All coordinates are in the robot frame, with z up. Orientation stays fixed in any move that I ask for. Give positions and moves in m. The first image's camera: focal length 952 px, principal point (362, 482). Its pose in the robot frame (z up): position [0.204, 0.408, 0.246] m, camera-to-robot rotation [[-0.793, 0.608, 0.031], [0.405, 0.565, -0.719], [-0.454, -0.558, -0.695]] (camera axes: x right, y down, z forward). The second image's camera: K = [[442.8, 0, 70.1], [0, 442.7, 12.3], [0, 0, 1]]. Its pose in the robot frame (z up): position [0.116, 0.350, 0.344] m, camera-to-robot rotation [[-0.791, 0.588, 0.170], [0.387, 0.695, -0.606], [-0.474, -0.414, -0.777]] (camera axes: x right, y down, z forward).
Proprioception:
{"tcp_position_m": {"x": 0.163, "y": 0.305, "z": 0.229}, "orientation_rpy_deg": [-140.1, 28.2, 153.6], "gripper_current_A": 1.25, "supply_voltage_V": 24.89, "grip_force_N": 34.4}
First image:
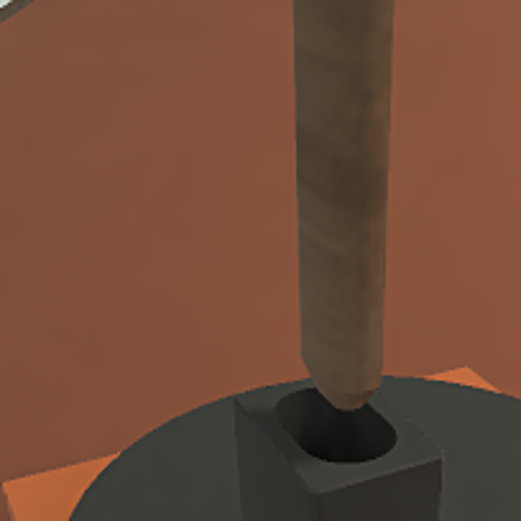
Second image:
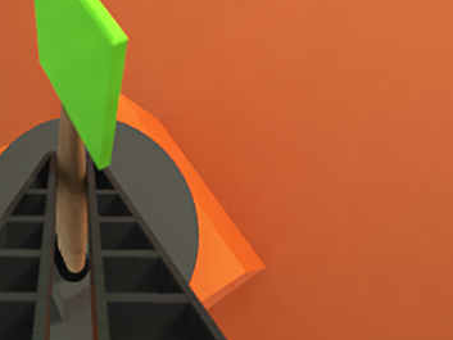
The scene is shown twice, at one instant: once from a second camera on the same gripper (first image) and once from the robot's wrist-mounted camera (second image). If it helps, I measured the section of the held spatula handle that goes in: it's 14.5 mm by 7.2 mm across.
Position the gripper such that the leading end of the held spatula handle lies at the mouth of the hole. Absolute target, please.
{"x": 0.166, "y": 0.303, "z": 0.224}

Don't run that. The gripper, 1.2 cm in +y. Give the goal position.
{"x": 0.163, "y": 0.317, "z": 0.229}
